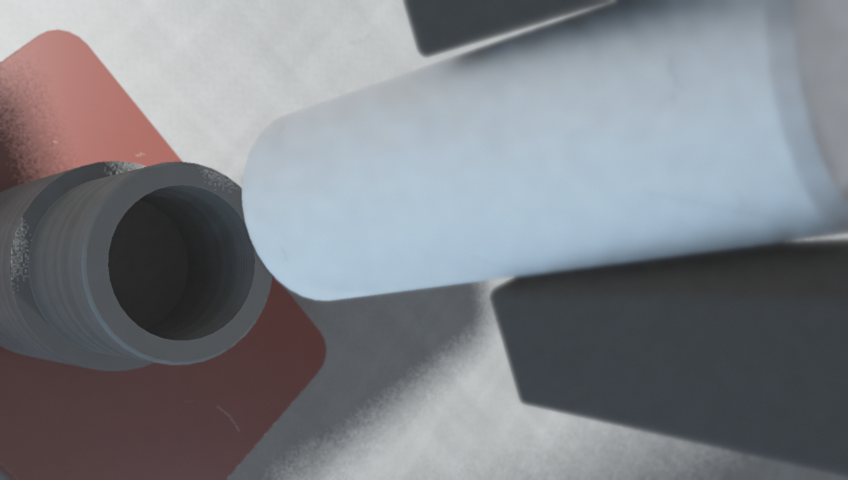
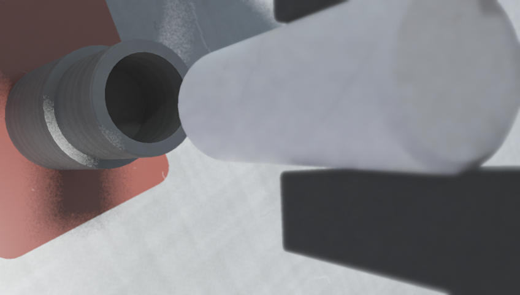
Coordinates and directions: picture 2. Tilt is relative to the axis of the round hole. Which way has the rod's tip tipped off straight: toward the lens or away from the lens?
Away from the lens, by 11°.
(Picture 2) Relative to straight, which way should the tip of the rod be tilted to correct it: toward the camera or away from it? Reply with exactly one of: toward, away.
toward
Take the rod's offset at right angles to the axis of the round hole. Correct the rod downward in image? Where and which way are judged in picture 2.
No
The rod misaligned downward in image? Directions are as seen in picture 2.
Yes
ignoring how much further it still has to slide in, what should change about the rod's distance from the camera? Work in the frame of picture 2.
make it farther
